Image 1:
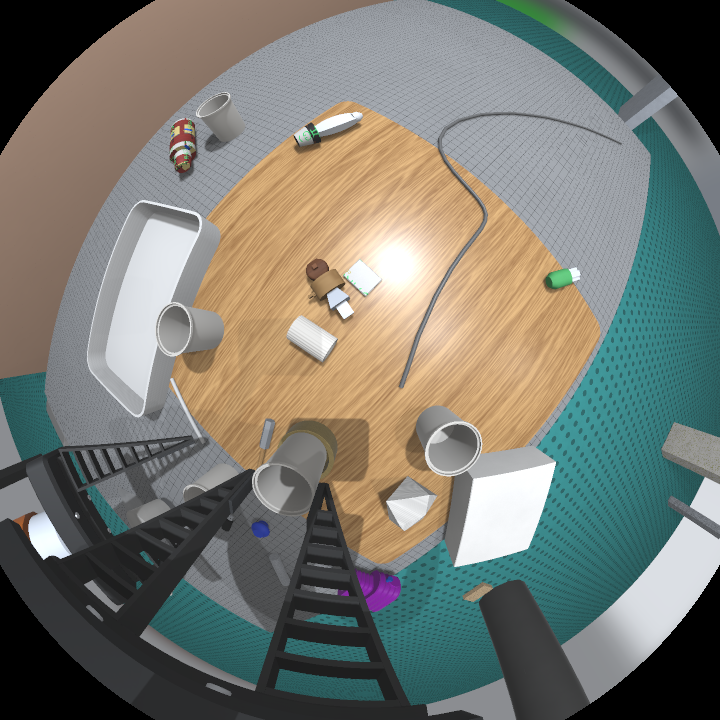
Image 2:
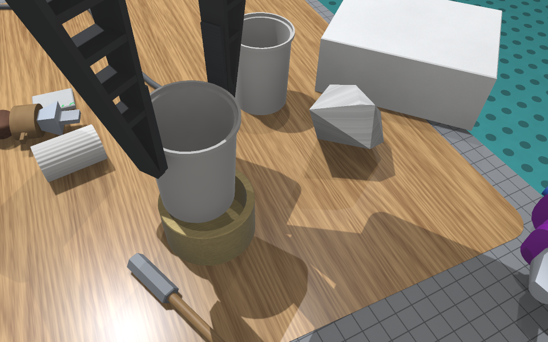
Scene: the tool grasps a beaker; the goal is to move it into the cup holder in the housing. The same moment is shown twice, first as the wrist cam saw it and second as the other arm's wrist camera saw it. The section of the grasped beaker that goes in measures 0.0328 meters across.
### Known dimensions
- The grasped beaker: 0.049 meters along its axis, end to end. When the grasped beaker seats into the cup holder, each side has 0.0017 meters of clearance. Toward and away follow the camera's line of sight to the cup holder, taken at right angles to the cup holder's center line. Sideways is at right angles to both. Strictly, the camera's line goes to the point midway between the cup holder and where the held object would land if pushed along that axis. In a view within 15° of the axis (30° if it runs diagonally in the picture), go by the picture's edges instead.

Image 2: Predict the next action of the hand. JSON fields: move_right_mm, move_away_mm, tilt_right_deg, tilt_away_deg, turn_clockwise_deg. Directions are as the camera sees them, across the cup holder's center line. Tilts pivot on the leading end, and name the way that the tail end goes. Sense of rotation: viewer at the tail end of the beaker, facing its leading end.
{"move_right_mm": 3.2, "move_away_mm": -3.0, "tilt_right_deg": -1, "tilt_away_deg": 3, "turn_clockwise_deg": 0}
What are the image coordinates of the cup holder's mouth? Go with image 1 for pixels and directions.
[304, 457]
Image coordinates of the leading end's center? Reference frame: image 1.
[304, 452]
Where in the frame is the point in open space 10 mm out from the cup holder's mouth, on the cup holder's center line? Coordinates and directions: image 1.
[301, 463]
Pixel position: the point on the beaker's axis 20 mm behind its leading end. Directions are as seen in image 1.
[296, 466]
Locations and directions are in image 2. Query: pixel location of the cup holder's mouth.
[206, 197]
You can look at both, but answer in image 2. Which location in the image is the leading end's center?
[198, 192]
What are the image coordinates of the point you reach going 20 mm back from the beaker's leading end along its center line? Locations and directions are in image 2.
[195, 164]
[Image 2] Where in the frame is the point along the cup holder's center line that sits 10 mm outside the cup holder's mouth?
[204, 183]
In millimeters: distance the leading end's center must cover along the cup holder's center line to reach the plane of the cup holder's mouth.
1.2 mm
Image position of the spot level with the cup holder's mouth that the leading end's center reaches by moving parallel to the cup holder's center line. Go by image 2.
[198, 193]
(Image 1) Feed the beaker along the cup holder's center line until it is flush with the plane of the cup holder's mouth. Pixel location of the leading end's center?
[304, 452]
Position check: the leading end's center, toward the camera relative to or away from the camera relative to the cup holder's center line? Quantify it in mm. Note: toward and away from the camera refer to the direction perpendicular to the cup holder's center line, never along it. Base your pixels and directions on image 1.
4.1 mm toward
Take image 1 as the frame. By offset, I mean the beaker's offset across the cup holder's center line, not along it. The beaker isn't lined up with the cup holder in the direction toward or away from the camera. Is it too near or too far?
Too near
